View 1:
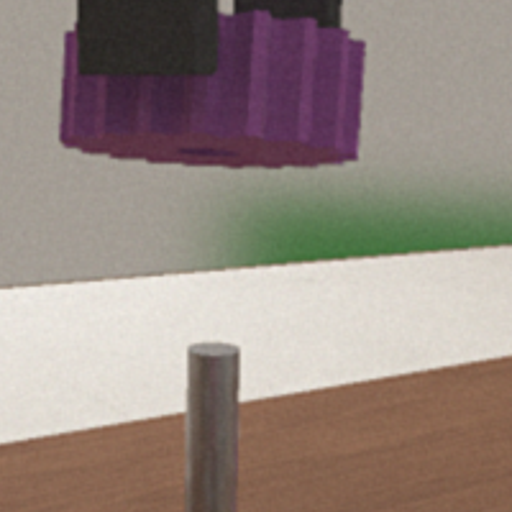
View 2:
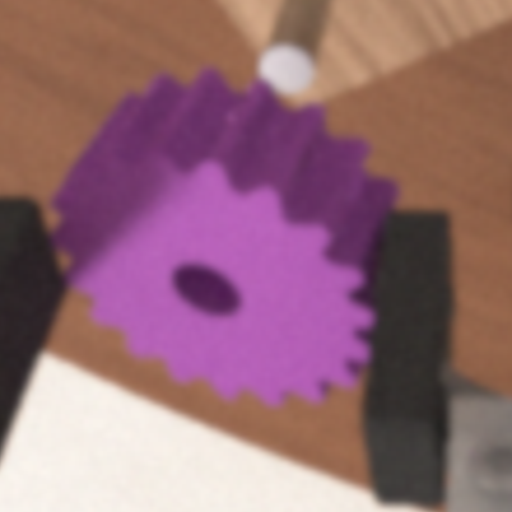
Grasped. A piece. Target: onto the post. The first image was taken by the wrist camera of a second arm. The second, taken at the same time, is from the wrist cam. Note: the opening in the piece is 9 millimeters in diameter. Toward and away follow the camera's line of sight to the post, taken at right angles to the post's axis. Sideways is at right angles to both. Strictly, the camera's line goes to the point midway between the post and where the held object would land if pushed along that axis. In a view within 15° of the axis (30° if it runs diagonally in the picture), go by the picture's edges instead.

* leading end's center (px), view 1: x=207, y=152
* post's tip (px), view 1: x=213, y=348
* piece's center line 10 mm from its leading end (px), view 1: x=211, y=80
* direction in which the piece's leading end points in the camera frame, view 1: [-0.06, 1.00, 0.05]
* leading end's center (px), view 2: x=252, y=205
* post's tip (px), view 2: x=286, y=70
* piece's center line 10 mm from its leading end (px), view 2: x=222, y=260
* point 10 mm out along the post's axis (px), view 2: x=274, y=110
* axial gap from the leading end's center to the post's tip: 28 mm
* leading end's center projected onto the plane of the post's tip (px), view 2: x=288, y=78
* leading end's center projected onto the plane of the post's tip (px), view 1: x=203, y=347
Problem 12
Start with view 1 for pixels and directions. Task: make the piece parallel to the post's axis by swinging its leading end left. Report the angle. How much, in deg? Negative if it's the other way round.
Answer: -3
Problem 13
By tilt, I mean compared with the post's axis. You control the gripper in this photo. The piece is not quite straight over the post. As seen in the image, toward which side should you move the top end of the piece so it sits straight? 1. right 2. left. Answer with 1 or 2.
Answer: 2
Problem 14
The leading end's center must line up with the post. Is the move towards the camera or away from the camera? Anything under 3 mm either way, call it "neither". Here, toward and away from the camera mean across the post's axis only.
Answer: neither
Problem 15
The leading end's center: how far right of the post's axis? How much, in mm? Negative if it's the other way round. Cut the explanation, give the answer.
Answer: -1
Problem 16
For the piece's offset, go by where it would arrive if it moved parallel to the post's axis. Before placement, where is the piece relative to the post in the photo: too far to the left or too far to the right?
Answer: It's too far to the left.
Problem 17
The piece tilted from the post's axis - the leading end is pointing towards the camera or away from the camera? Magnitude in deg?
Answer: towards, 11°
